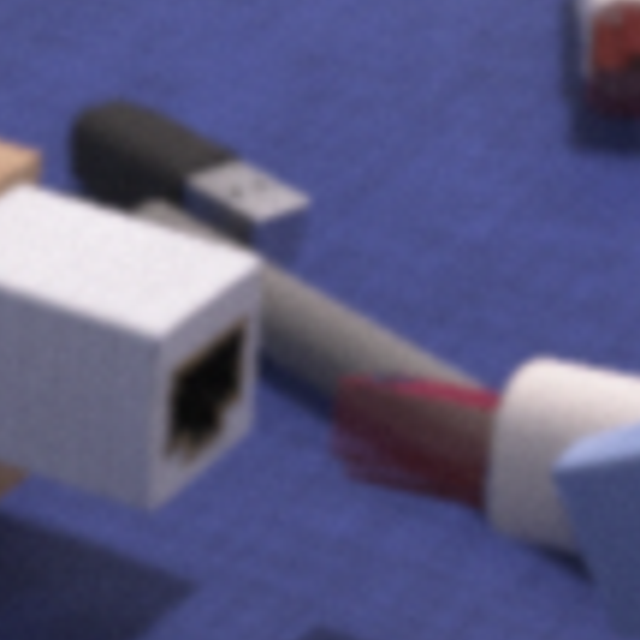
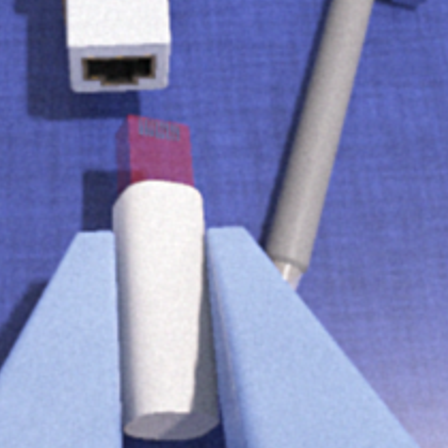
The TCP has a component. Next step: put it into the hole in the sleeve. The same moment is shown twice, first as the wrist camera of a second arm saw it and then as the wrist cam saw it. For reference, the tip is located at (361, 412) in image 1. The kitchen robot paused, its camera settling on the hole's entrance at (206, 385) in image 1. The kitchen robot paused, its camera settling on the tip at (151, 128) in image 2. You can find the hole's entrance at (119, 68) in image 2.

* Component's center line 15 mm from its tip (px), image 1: (520, 446)
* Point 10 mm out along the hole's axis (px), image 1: (308, 419)
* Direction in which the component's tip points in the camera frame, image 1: [-0.86, -0.20, 0.47]
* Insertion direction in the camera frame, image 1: [-0.86, -0.29, 0.41]
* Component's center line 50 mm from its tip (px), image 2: (169, 403)
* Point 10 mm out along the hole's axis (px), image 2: (121, 115)
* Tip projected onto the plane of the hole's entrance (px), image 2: (148, 69)
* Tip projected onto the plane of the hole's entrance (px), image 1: (237, 371)
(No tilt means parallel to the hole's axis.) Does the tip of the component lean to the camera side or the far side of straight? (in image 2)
It leans to the far side, by 6°.
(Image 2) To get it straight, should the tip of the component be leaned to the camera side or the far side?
Lean it 6° to the camera side.
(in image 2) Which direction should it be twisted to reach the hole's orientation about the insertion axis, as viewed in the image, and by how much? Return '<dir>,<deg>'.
counterclockwise,21
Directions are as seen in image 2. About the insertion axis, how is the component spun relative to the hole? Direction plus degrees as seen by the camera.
CW 21°
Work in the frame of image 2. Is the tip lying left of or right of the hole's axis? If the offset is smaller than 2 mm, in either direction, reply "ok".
Right
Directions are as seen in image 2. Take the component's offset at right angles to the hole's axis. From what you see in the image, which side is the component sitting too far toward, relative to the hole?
The right
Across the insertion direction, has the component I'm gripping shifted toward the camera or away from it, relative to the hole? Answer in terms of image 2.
It has shifted away from the camera.
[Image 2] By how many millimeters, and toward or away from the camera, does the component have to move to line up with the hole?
1.2 mm toward the camera.
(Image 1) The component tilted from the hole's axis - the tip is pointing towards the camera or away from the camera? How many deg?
Away, 3°
